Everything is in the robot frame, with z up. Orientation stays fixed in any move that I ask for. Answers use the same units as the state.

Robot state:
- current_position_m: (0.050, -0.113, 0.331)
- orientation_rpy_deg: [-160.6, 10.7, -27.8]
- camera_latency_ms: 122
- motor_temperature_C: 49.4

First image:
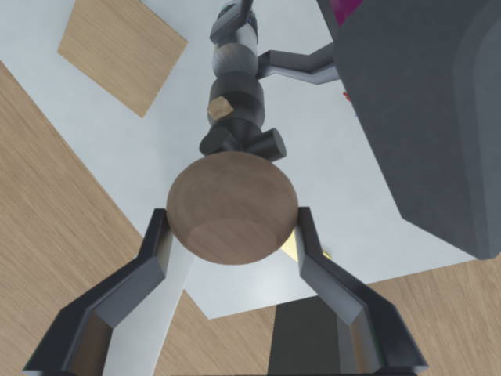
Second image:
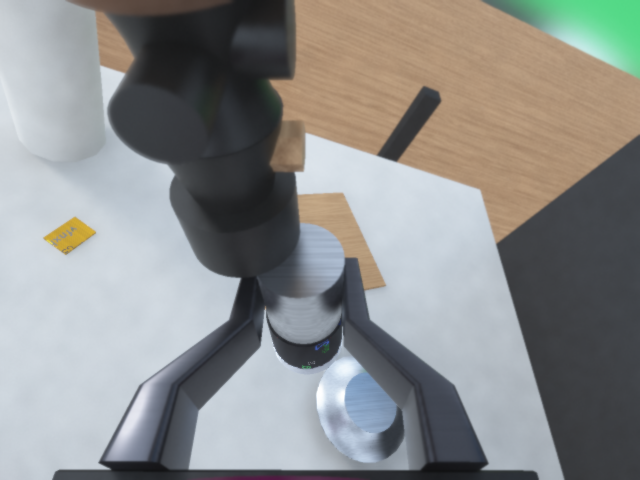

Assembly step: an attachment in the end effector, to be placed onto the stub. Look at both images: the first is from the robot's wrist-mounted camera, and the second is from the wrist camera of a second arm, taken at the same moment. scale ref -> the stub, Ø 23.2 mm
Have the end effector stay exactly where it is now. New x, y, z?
(0.050, -0.113, 0.331)
